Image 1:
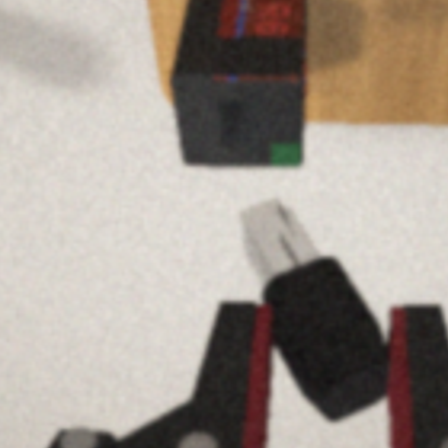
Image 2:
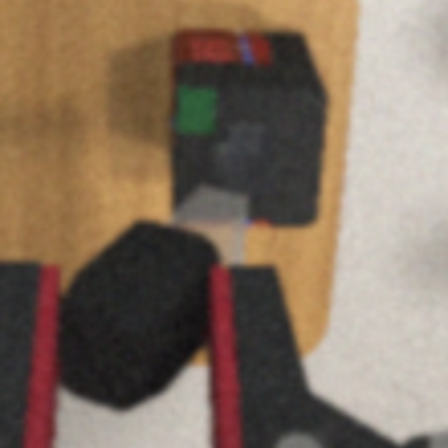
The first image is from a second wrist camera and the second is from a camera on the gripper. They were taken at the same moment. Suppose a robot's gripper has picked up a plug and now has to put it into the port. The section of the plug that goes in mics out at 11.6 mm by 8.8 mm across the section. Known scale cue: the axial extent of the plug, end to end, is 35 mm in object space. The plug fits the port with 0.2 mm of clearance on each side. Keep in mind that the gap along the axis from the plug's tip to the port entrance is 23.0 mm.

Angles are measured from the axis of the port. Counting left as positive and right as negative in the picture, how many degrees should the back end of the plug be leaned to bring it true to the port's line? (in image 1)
28°
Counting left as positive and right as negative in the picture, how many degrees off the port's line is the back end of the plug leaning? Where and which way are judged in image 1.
-28°
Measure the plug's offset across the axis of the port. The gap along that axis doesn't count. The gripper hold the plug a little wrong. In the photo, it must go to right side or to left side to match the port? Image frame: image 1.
Left side
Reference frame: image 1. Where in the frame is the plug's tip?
[260, 225]
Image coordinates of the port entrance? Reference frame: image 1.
[238, 125]
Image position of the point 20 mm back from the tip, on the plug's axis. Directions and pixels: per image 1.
[314, 317]
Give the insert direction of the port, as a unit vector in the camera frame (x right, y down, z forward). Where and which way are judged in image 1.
[0.00, -0.73, 0.68]
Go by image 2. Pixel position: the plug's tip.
[223, 228]
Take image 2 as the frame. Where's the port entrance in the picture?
[249, 159]
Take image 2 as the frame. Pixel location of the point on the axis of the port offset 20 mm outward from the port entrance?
[261, 221]
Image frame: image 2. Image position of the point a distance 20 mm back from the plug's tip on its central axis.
[155, 298]
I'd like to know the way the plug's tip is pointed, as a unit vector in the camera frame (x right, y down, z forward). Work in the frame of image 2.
[0.45, -0.31, 0.83]
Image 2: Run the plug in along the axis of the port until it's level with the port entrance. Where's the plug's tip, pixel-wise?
[214, 157]
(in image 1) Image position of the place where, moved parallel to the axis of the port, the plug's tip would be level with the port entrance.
[268, 127]
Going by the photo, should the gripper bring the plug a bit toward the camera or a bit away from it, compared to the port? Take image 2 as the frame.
A bit away from the camera, 1.4 mm.
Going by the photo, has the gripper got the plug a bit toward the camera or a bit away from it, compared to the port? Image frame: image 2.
A bit toward the camera, 1.4 mm.
